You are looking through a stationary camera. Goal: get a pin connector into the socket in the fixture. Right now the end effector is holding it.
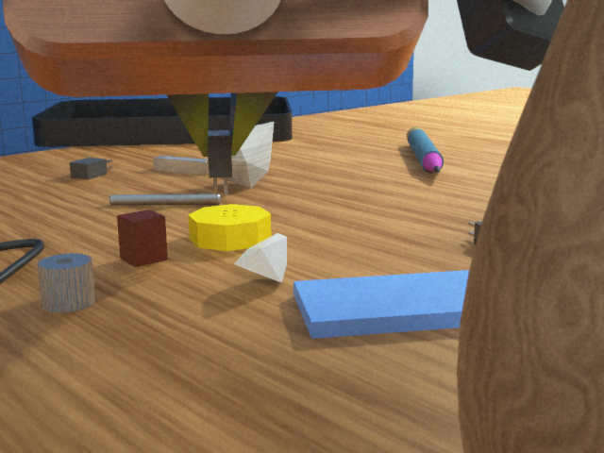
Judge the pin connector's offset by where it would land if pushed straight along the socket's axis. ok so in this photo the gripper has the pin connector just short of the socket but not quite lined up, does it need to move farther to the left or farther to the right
farther to the right
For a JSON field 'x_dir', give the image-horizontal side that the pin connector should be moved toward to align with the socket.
right
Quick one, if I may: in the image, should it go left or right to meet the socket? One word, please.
right
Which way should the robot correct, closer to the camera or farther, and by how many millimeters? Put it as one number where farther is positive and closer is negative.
+16.8 mm
